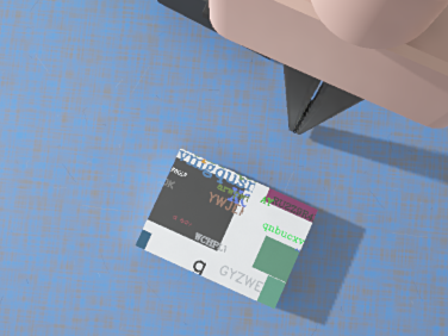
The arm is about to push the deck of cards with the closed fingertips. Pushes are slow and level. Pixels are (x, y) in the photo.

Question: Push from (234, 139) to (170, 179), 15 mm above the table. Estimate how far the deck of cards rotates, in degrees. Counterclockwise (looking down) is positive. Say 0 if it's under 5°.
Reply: 24
